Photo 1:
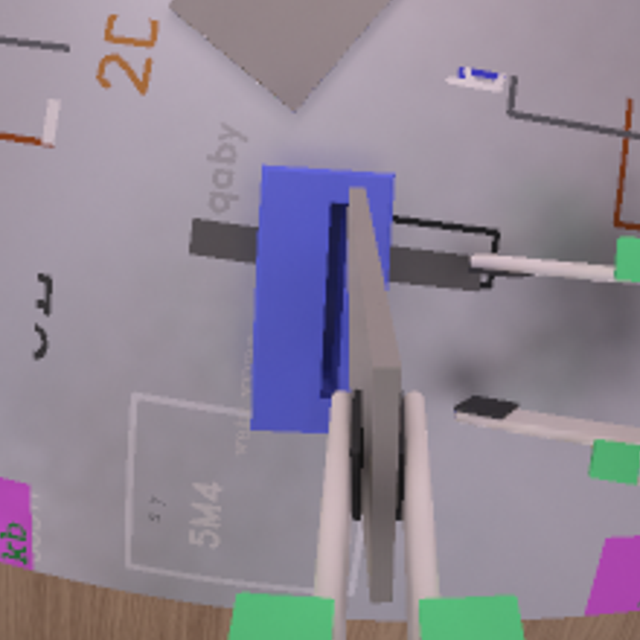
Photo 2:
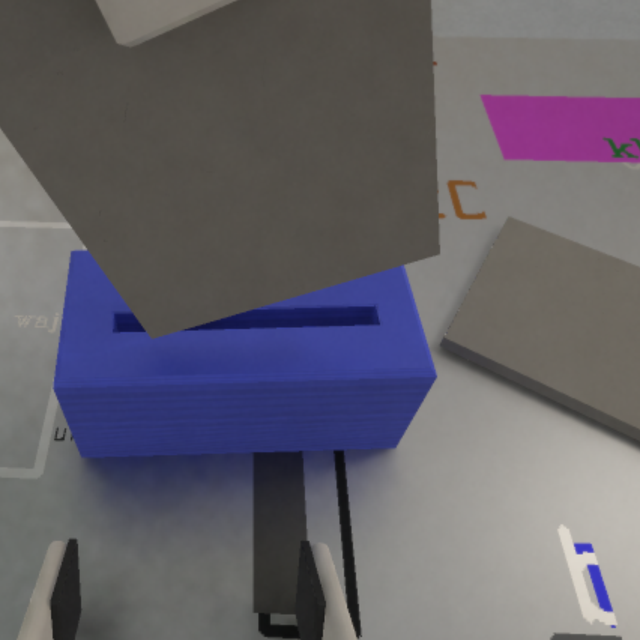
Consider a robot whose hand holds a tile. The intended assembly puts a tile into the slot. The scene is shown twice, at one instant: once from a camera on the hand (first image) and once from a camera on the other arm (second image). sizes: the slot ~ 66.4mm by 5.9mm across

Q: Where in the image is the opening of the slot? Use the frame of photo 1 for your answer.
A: (334, 303)
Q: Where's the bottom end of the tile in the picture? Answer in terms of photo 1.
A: (356, 288)
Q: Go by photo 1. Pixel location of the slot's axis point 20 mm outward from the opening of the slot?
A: (337, 315)
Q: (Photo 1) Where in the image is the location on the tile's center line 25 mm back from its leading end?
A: (361, 330)
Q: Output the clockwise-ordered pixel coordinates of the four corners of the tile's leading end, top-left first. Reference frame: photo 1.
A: (348, 187), (365, 187), (363, 376), (348, 377)
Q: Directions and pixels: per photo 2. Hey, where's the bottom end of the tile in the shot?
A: (287, 291)
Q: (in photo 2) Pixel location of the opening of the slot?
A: (246, 318)
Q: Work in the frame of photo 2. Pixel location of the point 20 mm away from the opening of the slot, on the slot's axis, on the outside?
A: (250, 264)
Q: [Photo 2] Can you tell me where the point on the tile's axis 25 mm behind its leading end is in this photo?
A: (258, 212)
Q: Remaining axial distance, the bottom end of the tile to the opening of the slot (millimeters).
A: 16.8 mm
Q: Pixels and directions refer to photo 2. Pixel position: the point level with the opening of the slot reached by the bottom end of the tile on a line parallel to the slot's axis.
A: (279, 334)
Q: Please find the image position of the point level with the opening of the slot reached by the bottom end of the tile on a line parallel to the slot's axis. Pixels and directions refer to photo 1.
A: (352, 280)
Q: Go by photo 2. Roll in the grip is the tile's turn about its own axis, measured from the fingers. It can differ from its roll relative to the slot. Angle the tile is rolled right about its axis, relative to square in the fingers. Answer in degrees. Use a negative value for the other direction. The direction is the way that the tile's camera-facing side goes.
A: -0.3
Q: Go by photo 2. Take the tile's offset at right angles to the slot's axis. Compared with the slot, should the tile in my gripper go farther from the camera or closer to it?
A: It should go farther from the camera.
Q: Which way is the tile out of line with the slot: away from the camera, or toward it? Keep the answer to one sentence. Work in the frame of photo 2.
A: It is out of line toward the camera.
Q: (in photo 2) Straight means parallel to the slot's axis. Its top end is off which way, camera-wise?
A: Toward the camera.
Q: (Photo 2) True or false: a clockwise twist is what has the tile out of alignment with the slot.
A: False
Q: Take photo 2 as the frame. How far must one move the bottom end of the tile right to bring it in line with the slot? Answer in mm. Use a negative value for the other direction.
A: -8.8
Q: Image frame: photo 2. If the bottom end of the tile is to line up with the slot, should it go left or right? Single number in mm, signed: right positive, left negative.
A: -8.8
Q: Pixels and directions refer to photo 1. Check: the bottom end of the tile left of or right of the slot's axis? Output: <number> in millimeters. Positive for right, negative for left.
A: 5.9
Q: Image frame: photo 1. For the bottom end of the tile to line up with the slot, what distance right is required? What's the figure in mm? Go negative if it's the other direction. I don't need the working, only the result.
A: -5.9
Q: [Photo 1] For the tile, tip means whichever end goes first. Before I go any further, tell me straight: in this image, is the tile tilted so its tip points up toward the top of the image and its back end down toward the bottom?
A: Yes
